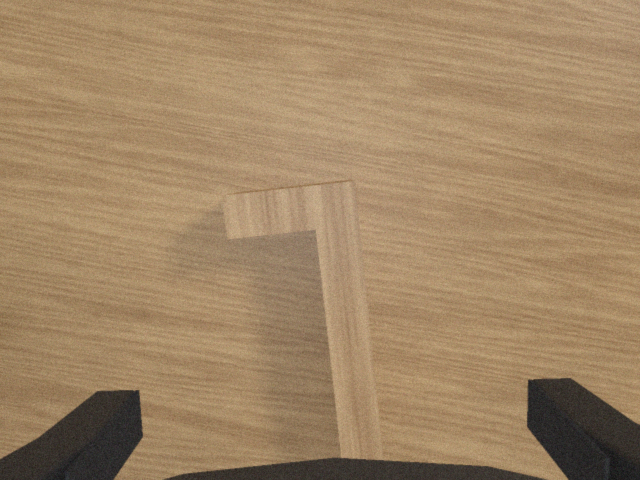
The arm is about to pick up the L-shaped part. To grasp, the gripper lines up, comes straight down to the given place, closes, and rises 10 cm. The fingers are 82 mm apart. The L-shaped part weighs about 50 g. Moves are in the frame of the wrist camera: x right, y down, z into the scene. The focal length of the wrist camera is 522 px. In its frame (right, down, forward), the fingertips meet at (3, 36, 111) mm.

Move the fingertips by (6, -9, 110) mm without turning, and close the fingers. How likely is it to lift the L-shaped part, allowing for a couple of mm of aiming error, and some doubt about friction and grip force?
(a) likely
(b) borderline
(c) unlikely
a
